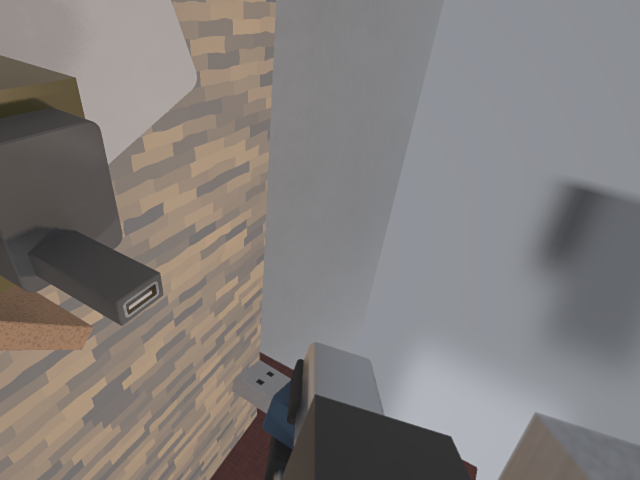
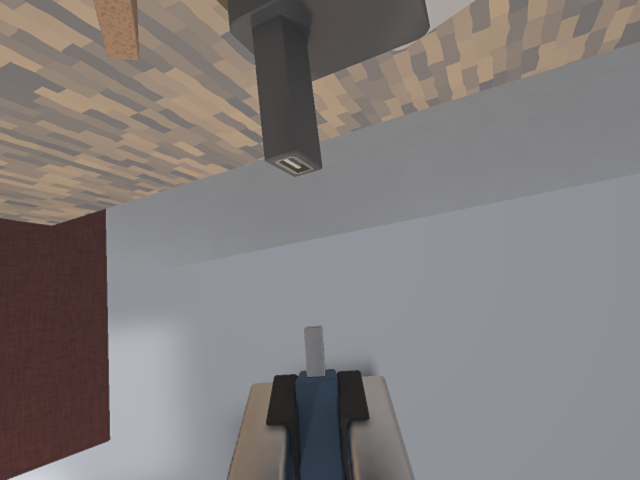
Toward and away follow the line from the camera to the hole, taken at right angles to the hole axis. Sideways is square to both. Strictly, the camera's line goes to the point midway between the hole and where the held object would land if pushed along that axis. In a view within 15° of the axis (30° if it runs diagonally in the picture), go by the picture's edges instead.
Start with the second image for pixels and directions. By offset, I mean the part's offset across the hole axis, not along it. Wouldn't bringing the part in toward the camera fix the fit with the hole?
No

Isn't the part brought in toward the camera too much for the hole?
Yes

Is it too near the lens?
Yes

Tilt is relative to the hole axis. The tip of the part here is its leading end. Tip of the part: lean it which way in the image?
Left

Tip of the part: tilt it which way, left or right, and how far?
3° to the left

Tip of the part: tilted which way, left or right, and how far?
3° to the right
